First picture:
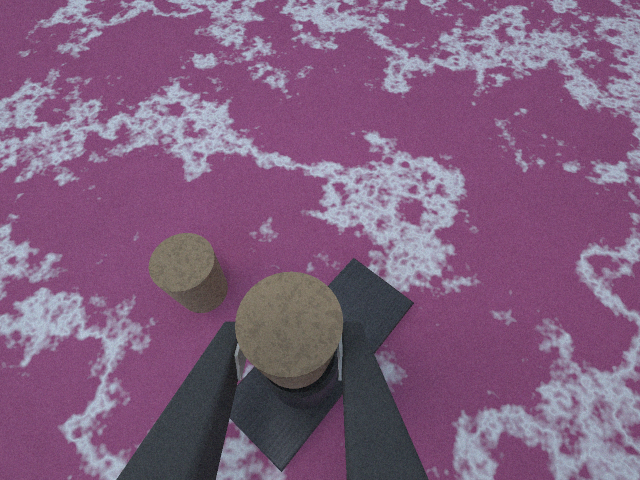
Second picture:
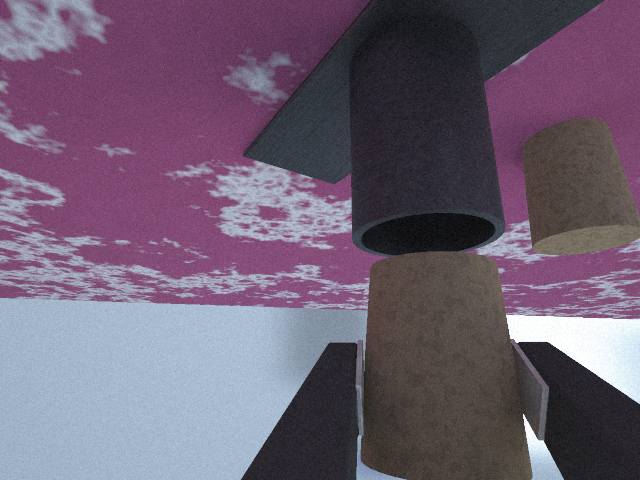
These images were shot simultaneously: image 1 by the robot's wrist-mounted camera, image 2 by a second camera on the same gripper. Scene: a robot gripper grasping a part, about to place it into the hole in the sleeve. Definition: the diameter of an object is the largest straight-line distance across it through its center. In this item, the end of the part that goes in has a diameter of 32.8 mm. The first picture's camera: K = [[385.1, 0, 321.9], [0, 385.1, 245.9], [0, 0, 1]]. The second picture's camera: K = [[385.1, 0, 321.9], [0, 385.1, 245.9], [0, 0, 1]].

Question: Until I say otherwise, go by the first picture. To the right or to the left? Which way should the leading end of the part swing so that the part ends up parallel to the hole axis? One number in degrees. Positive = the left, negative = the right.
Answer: -1.6
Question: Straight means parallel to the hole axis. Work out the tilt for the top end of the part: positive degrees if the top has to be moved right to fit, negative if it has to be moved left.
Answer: -1.6°
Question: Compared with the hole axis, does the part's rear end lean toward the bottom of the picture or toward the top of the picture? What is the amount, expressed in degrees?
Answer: up, 0.1 degrees
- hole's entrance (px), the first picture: (297, 352)
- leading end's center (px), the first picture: (294, 350)
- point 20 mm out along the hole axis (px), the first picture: (294, 341)
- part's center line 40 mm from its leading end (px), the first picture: (289, 323)
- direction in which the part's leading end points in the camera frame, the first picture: [-0.02, 0.46, 0.89]
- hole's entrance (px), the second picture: (425, 238)
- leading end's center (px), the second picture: (431, 268)
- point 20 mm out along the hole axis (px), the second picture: (431, 315)
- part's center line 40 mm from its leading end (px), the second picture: (440, 447)
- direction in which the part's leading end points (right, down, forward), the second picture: [0.03, -0.95, 0.30]
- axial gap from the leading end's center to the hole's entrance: 8.5 mm
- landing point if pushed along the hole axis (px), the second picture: (428, 236)
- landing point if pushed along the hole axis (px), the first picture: (296, 355)
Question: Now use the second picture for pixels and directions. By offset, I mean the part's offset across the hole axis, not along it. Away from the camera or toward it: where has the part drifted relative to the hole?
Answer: Toward it
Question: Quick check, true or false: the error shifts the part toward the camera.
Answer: True
